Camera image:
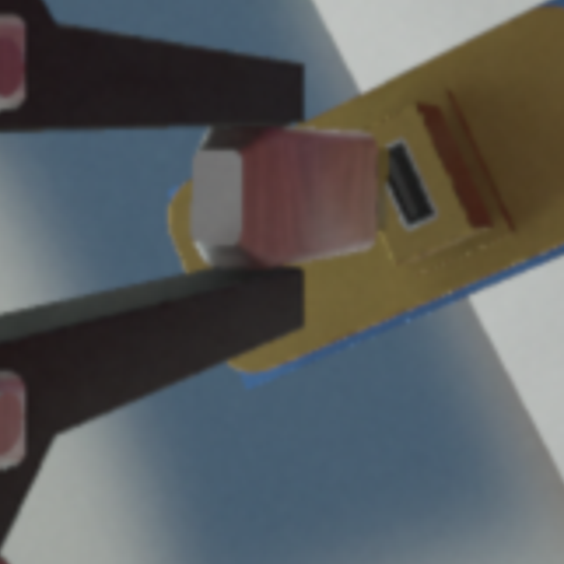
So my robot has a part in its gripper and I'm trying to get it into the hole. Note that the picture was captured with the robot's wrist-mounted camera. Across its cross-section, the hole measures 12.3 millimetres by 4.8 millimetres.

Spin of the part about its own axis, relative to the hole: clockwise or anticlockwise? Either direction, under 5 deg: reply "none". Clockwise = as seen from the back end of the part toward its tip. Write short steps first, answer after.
Across its tip, its midline runs from (372, 230) to (374, 147)
Matched to the hole, that would run from (390, 227) to (356, 151)
So it's rolled about 26° clockwise
Answer: clockwise
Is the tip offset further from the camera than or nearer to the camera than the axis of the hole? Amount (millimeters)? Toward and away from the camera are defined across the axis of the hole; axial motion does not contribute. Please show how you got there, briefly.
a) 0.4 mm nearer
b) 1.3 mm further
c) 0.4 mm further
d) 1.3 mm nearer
Tip at (373, 189), hole at (405, 184)
Gap along the axis ≈ 11.5 mm
Pushed straight in, it lands at (396, 187)
Its miss has a component of 8.4 px further from the camera
Scale that way ≈ 6.31 px/mm
Offset = 8.4 / 6.31 = 1.3 mm
Answer: b
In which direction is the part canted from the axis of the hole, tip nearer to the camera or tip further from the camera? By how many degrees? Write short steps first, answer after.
Tip at (373, 189)
50 mm back along its center line: (228, 196)
If it were straight, that would be at (228, 196)
The difference has a component of 0.0 px further from the camera
At about 8.36 px/mm, that's 0.0 / 8.36 = 0.0 mm
Its back end leans asin(0.0 / 50) = 0° that way
Answer: 0 deg
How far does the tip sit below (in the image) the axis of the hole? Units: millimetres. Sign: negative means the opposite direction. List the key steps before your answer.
Tip at (373, 189), hole at (405, 184)
Gap along the axis ≈ 11.5 mm
Pushed straight in, it lands at (396, 187)
Its miss has a component of 3.1 px toward the bottom of the picture
Scale that way ≈ 6.56 px/mm
Offset = 3.1 / 6.56 = 0.5 mm
Answer: 0.5
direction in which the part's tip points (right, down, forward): [0.41, 0.04, 0.91]
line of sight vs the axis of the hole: 17 deg
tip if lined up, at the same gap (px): (381, 185)
